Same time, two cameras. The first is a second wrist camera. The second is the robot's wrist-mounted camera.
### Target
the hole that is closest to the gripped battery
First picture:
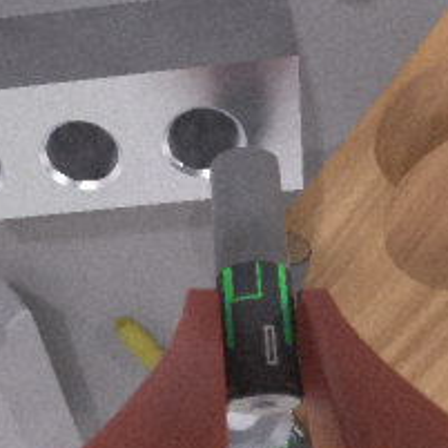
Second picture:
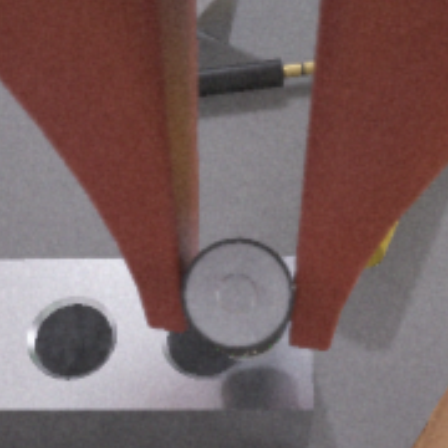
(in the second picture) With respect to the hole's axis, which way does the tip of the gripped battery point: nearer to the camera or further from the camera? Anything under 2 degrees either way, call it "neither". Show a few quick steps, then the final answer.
Tip at x=246, y=322
50 mm back along its center line: x=237, y=294
If it were straight, that would be at x=237, y=166
The difference has a component of 115.1 px nearer to the camera
At about 6.76 px/mm, that's 115.1 / 6.76 = 17.0 mm
Its tail end leans asin(17.0 / 50) = 20° that way, so its tip points further from the camera
Answer: further
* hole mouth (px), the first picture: x=203, y=143
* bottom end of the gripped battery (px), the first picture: x=244, y=165
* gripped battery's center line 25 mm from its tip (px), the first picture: x=253, y=276
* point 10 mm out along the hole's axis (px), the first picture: x=203, y=171
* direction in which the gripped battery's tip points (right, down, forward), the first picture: [-0.05, -0.91, 0.41]
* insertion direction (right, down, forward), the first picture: [-0.01, -0.71, 0.70]
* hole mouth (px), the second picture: x=205, y=336
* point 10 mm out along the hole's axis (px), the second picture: x=202, y=315
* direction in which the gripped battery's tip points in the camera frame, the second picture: [0.05, 0.13, 0.99]
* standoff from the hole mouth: 8.3 mm
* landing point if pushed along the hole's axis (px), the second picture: x=247, y=339
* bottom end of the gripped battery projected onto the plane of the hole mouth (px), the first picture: x=242, y=142
